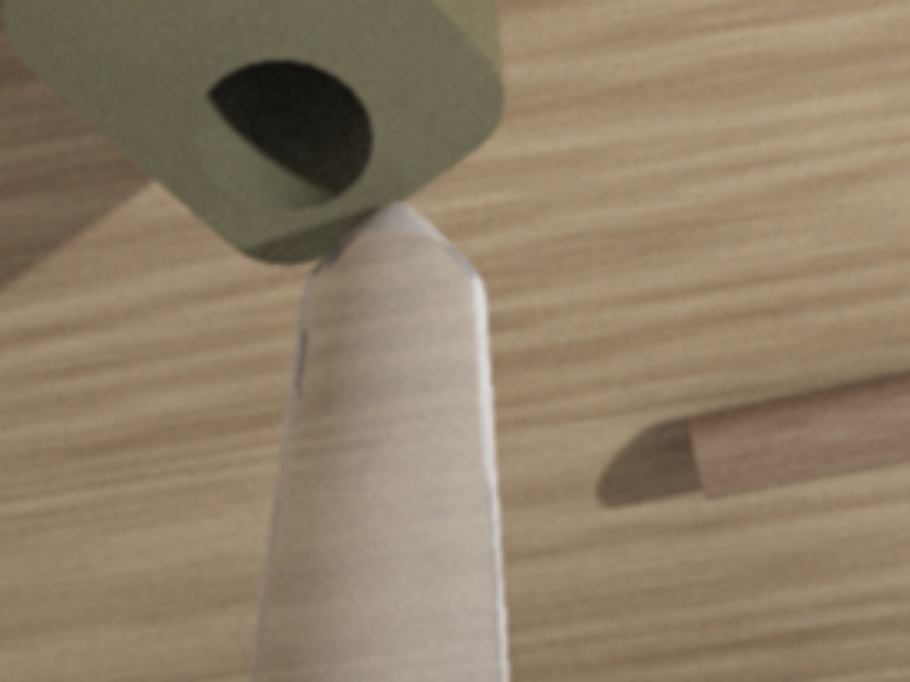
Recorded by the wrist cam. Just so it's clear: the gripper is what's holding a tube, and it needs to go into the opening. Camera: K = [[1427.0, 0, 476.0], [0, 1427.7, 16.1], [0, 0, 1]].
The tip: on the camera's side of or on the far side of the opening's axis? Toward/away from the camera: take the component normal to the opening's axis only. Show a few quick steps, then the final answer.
Tip at [397, 219], opening at [283, 137]
Gap along the axis ≈ 2.7 mm
Pushed straight in, it lands at [397, 208]
Its miss has a component of 60.6 px away from the camera
Scale that way ≈ 5.79 px/mm
Offset = 60.6 / 5.79 = 10.5 mm
Answer: Far side

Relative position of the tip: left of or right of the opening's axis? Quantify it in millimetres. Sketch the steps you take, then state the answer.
Tip at [397, 219], opening at [283, 137]
Gap along the axis ≈ 2.7 mm
Pushed straight in, it lands at [397, 208]
Its miss has a component of 120.5 px right
Scale that way ≈ 6.98 px/mm
Offset = 120.5 / 6.98 = 17.3 mm
Answer: 17.3 mm right

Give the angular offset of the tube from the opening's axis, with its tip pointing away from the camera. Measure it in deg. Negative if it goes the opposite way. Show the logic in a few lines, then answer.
If it were straight, the tube would be seen about 36° from end-on
It's seen about 32° from end-on
Its back end leans 36 - 32 = 4° towards the camera, so its tip points away from the camera
Answer: 4

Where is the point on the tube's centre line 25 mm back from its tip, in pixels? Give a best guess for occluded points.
[393, 324]

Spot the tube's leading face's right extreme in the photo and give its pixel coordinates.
[417, 221]

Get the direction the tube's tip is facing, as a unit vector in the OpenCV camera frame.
[-0.03, -0.41, 0.91]

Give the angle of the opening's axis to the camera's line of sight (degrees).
33

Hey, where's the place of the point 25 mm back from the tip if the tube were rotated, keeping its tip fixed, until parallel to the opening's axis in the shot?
[392, 335]

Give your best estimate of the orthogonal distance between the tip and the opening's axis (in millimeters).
20.2
